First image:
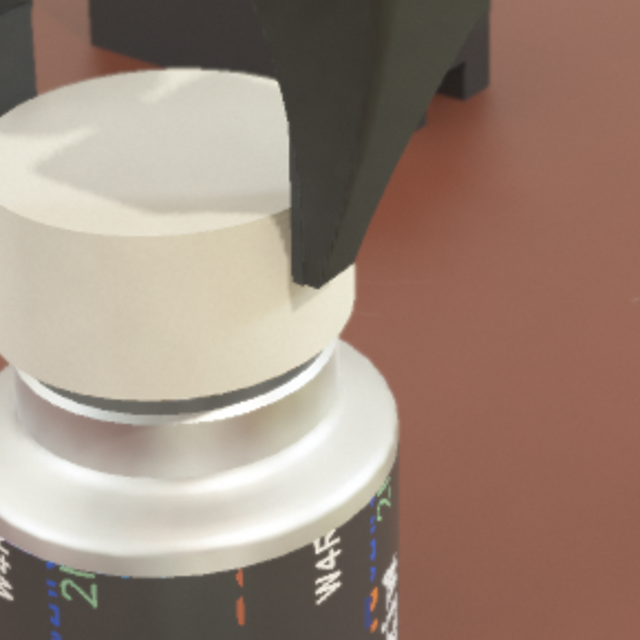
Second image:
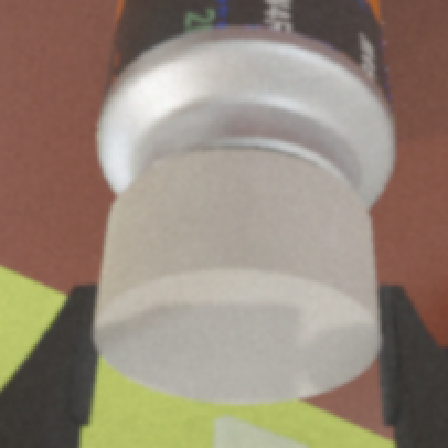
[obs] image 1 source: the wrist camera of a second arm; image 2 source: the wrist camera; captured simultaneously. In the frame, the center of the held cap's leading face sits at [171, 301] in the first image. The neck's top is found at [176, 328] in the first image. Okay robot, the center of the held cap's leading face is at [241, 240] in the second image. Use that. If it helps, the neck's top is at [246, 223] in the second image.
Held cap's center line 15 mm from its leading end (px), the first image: [167, 211]
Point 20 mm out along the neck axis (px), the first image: [170, 210]
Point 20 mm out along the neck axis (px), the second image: [244, 302]
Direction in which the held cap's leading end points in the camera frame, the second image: [0.00, -0.88, 0.47]
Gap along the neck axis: 5.8 mm
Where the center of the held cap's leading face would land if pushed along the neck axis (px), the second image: [241, 218]
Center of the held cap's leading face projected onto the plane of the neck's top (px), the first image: [173, 335]
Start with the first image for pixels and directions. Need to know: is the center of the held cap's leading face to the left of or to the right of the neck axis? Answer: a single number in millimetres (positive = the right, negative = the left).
-0.5
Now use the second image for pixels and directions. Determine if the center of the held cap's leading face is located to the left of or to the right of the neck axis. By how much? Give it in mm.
Left, 0.9 mm
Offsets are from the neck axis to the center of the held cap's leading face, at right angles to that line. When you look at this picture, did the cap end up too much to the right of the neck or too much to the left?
left
